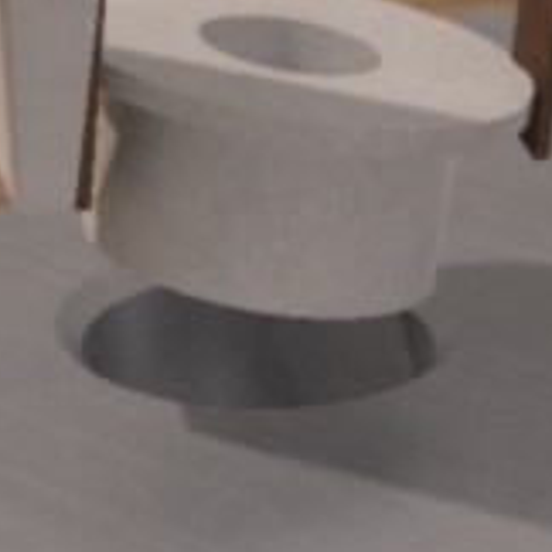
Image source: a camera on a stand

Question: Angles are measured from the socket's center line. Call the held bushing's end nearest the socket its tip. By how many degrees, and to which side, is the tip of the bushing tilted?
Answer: 10° to the left
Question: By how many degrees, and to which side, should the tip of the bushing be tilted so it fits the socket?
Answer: 10° to the right
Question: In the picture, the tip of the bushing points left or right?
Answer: left
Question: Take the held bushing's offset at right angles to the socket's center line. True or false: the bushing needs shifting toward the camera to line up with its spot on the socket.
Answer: False
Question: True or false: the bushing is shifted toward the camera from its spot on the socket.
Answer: True
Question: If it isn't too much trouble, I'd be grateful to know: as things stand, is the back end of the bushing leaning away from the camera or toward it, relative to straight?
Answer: Away
